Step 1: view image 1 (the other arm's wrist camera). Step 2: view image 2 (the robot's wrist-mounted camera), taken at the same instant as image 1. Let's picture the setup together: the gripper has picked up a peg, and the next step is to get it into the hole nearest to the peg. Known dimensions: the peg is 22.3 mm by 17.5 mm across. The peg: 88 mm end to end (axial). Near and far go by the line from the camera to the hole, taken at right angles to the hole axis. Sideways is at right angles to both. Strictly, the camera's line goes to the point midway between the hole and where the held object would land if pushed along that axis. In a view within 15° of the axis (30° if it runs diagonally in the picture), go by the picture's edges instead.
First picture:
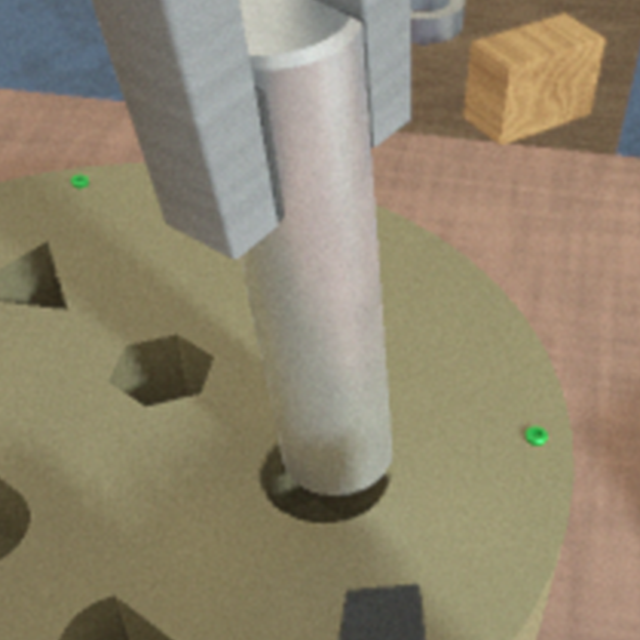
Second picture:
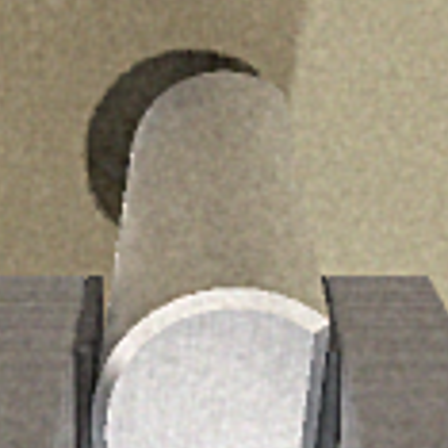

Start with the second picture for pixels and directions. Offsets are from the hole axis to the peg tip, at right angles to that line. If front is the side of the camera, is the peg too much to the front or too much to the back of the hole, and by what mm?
Too much to the back, 2 mm.

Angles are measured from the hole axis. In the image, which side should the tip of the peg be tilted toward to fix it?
Left

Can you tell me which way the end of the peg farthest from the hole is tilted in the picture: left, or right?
Left

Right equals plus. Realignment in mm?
-4 mm

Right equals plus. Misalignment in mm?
4 mm

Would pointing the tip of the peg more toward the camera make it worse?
No

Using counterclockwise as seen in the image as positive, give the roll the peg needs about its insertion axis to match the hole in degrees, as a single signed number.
6
